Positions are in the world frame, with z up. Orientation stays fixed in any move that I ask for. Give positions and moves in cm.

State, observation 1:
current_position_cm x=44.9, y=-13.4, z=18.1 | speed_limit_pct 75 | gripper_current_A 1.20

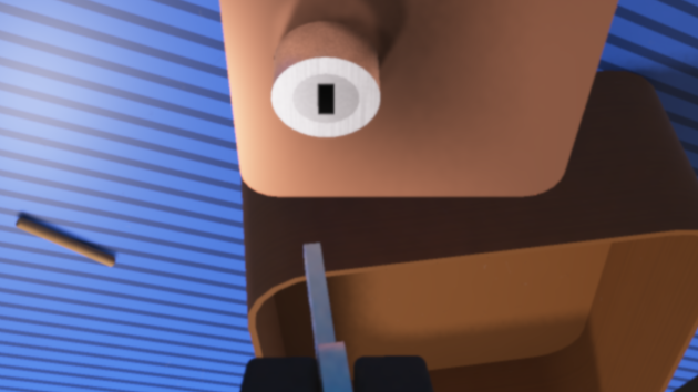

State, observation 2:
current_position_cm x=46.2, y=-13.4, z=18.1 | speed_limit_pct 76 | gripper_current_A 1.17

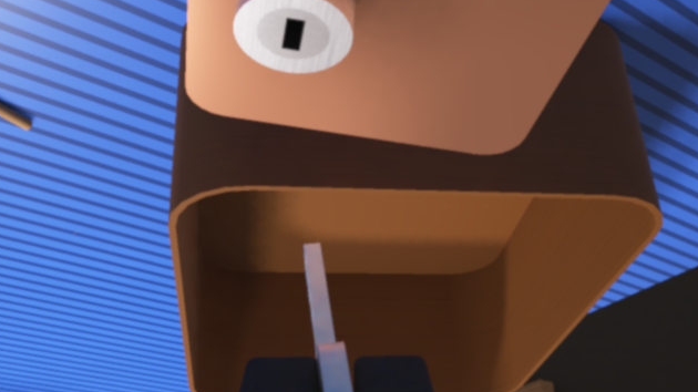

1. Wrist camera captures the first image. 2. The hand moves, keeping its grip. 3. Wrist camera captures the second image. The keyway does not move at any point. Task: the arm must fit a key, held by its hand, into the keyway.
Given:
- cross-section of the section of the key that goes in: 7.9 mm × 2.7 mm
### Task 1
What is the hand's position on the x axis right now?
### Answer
46.2
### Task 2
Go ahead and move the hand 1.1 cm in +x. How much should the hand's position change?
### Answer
x=1.1, y=0.0, z=0.0
